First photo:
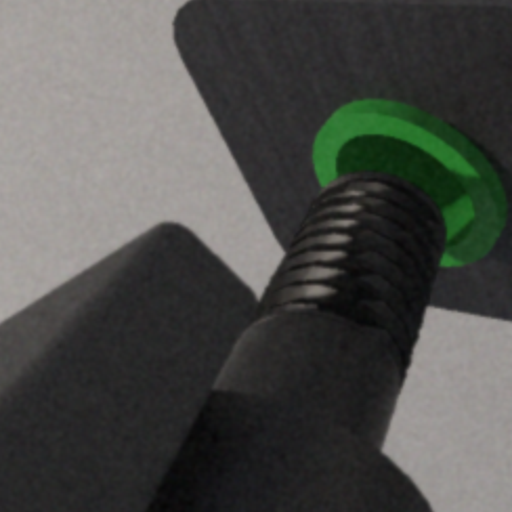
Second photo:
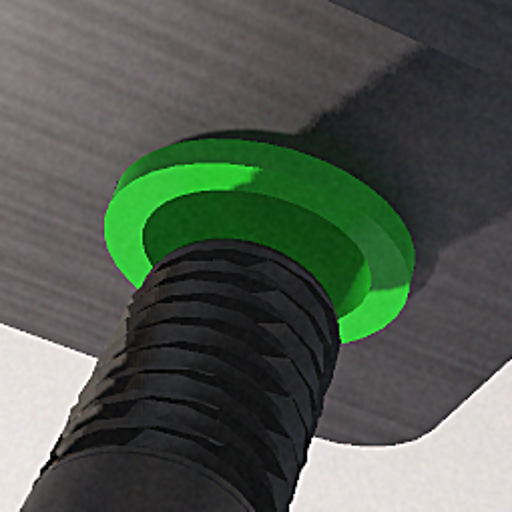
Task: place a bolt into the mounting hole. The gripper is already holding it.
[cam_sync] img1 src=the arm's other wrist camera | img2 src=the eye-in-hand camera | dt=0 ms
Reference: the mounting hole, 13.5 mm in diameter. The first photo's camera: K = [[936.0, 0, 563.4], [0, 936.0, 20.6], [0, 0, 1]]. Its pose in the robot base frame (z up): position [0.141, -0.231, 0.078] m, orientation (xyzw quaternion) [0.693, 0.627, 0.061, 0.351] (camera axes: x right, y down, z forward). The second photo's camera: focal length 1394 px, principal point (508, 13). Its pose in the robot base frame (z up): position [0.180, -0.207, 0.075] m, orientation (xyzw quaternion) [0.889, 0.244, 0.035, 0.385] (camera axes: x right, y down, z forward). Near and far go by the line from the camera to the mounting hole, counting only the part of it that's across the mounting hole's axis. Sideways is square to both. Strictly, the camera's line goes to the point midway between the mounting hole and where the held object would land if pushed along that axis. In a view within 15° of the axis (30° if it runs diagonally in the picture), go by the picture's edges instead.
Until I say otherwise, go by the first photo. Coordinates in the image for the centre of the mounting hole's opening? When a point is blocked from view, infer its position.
(403, 193)

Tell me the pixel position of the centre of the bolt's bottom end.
(380, 224)

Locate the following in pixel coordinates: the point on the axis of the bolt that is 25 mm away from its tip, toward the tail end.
(268, 488)

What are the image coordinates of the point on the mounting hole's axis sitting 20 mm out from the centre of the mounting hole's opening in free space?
(267, 391)

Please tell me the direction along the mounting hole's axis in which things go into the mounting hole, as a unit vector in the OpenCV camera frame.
[0.36, -0.56, 0.75]

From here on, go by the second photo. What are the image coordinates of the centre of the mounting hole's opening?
(256, 262)

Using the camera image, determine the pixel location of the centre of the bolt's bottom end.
(240, 318)

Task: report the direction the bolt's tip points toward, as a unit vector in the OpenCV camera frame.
[0.09, -0.44, 0.89]

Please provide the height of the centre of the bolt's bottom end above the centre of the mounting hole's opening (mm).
4 mm

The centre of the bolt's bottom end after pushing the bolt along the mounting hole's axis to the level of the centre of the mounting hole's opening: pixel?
(256, 264)

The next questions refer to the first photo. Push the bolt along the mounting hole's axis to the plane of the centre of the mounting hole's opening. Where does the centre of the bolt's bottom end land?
(401, 193)

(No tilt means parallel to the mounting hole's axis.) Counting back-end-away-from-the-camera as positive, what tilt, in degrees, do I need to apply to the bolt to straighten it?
17 degrees

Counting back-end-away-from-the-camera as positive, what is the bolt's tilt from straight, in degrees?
-17 degrees

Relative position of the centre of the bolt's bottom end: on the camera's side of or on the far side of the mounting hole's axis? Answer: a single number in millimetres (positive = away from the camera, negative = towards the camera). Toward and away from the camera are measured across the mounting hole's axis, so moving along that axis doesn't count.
0

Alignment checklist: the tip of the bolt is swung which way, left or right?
left

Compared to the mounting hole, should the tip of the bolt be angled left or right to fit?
Right.

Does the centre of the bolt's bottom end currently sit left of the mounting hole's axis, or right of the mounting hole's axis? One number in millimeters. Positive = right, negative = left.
0

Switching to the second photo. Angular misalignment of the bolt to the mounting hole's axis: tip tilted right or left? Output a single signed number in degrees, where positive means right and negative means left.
4

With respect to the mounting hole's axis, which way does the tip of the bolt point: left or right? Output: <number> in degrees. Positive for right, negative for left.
4
